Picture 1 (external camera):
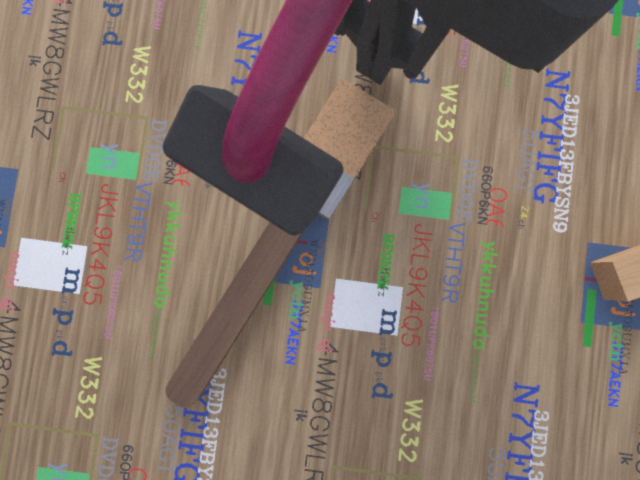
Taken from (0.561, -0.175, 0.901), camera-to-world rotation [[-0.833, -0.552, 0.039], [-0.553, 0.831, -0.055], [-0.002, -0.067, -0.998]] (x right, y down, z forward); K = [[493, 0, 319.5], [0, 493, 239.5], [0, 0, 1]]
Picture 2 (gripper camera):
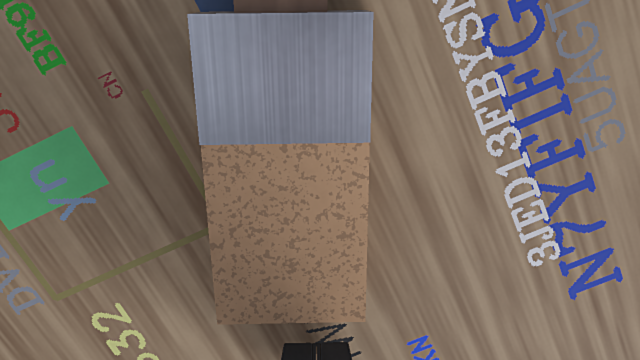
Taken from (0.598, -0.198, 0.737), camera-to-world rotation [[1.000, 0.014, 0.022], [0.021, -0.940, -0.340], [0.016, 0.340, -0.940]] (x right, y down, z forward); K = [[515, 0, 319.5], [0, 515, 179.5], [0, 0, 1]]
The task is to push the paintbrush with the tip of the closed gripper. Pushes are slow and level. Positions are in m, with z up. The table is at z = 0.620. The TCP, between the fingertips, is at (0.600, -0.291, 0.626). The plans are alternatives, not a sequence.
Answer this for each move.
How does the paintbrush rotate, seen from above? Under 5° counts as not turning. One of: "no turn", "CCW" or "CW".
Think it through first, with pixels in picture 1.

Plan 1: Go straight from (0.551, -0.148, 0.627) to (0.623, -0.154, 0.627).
Center of mass: (290, 221)
Path: (309, 323) to (208, 243)
Looking along the push, its line passes 0.038 m left of the center of mass.
Pushing on the left turns it clockwise.
Answer: CW

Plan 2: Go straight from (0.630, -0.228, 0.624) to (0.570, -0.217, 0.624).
Center of mass: (290, 221)
Path: (272, 128) to (349, 203)
Looking along the push, its line passes 0.031 m left of the center of mass.
Pushing on the left turns it clockwise.
Answer: CW

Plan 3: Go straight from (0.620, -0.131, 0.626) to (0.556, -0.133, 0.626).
Center of mass: (290, 221)
Path: (189, 280) to (286, 341)
Looking along the push, its line passes 0.058 m right of the center of mass.
Pushing on the right turns it counterclockwise.
Answer: CCW

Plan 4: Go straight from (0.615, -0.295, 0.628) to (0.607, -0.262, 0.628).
Center of mass: (290, 221)
Path: (358, 44) to (338, 98)
Looking along the push, its line passes 0.002 m left of the center of mass.
That leaves almost no lever to turn it.
Answer: no turn

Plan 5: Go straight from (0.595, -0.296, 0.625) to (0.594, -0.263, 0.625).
Center of mass: (290, 221)
Path: (389, 64) to (358, 113)
The line of the push goes through the center of mass.
That leaves almost no lever to turn it.
Answer: no turn
